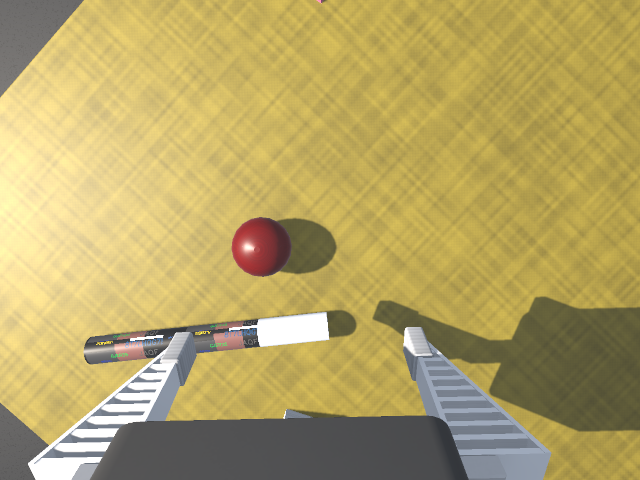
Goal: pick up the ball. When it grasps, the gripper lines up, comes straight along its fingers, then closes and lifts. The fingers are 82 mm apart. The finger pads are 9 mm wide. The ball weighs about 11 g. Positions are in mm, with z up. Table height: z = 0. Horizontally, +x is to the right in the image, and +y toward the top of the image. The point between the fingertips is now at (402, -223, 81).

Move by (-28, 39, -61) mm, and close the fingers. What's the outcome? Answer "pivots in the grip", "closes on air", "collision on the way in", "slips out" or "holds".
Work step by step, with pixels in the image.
Open fingertips: (180, 236) and (329, 232)
Their height above the table: 20 mm
Way in: clear.
The fingers overlap it by 16 mm from their tips.
Width at the pads: 31 mm
Once gripped, the pads press on it about 15° from head-on.
Weight: about 11 g
Center of mass: (262, 246)
The pads can hold that.
Answer: holds

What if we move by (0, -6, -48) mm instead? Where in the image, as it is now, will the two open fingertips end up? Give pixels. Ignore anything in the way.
(225, 325) and (383, 321)

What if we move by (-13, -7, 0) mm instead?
(163, 360) and (371, 356)

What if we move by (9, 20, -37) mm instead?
(237, 278) and (406, 274)

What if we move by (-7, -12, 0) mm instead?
(178, 372) and (385, 367)
